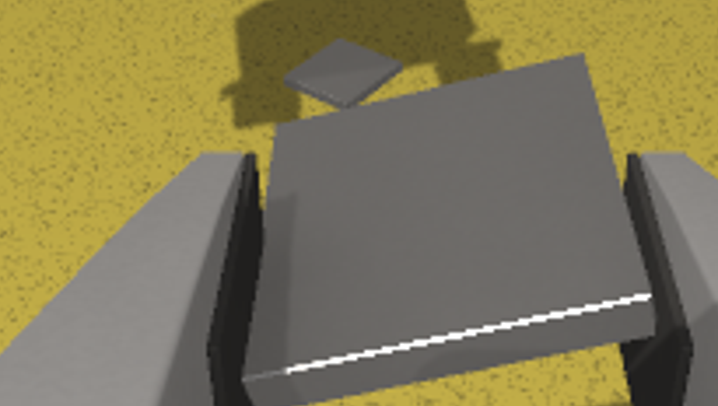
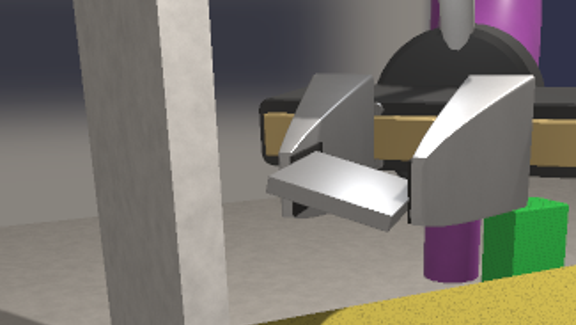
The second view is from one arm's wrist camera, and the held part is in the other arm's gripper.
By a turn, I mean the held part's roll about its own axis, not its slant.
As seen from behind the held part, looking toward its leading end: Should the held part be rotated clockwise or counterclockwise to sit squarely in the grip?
clockwise

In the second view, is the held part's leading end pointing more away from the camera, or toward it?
toward

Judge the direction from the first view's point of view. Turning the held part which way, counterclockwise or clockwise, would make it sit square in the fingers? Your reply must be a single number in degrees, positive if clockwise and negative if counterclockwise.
+15
